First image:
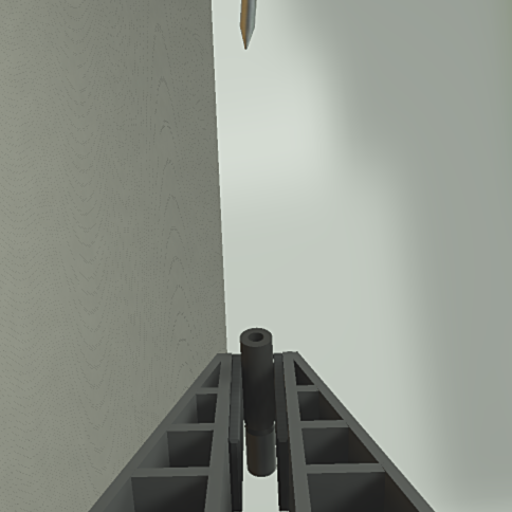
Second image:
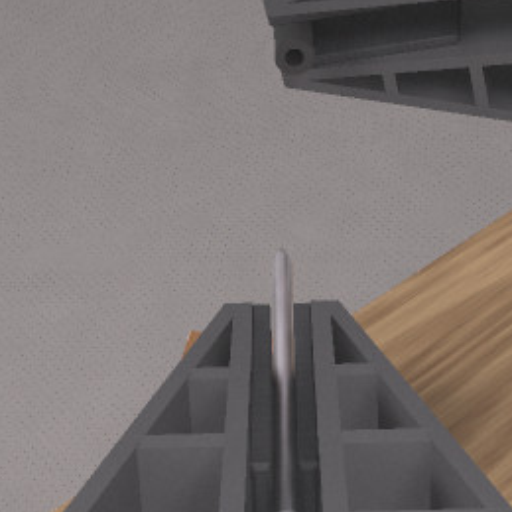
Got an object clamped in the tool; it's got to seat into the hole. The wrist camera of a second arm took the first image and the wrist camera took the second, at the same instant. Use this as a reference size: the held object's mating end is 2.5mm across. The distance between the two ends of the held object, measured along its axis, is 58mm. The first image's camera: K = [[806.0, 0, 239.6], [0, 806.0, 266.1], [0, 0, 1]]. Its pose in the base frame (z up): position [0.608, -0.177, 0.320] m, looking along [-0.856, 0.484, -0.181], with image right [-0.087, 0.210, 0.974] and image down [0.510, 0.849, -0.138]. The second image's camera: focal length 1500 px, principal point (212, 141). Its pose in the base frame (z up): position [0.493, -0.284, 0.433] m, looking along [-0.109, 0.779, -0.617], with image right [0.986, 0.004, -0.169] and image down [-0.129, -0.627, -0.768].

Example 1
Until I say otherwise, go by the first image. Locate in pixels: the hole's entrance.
(255, 337)
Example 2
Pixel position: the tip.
(245, 49)
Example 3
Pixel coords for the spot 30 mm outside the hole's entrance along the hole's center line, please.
(249, 196)
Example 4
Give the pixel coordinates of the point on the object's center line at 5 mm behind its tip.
(247, 18)
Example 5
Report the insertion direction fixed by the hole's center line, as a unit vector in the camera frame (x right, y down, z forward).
[0.05, 0.86, 0.51]
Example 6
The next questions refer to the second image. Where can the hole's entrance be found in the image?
(294, 57)
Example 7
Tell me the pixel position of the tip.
(281, 249)
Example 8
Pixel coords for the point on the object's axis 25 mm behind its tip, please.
(283, 351)
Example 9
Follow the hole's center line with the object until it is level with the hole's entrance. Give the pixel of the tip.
(279, 58)
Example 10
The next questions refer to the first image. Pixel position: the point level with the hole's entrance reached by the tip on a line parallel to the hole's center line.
(257, 329)
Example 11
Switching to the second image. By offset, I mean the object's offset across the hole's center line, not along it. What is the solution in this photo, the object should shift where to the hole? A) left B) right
B
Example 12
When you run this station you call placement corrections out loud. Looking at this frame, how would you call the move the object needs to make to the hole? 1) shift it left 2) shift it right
2
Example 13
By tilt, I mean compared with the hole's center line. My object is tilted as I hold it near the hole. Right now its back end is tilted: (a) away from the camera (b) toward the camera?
b
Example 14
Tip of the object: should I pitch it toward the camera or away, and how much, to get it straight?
Toward, 6°
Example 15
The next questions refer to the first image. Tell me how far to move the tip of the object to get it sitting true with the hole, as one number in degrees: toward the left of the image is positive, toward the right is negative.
-6°
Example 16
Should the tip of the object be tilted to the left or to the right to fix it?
The tip should be tilted to the right.
